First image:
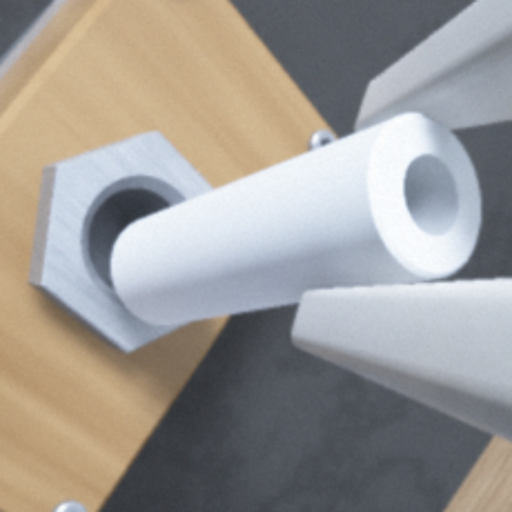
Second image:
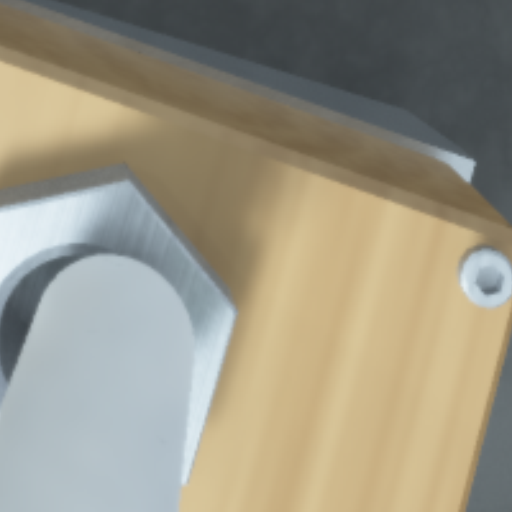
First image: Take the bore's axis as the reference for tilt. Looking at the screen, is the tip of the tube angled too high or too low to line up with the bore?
Too low
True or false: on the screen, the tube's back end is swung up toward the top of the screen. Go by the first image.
True
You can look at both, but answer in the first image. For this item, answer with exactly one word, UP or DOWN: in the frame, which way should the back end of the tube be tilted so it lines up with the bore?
DOWN
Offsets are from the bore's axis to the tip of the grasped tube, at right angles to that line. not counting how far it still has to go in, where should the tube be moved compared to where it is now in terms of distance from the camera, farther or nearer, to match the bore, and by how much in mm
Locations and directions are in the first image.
nearer, 1 mm
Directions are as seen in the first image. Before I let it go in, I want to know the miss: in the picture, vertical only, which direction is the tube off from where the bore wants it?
Down
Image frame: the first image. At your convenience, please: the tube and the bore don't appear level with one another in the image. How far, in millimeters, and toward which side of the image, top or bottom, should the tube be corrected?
Toward the top, 4 mm
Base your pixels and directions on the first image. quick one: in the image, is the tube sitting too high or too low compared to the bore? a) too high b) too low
b
